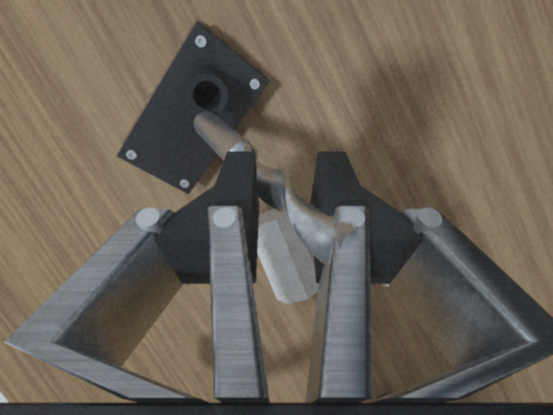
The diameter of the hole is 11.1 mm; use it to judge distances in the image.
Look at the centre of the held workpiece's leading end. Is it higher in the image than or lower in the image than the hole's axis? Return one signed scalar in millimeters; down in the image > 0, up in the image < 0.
10
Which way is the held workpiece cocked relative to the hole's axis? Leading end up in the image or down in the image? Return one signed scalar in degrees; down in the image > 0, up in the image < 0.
1
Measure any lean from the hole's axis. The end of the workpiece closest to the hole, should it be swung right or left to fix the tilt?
It should be swung right.
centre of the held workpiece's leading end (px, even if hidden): (205, 123)
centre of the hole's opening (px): (207, 95)
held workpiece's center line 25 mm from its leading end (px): (225, 141)
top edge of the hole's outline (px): (205, 80)
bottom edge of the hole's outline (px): (208, 109)
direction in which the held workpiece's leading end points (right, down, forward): [-0.46, -0.46, 0.76]
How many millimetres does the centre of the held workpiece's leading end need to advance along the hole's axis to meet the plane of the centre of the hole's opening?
Can't tell exactly when looking along the axis: probably 0 to 13 mm. A look from the side would settle it.
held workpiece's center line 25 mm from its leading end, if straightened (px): (206, 144)
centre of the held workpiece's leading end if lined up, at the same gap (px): (207, 96)
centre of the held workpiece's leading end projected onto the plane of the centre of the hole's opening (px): (205, 121)
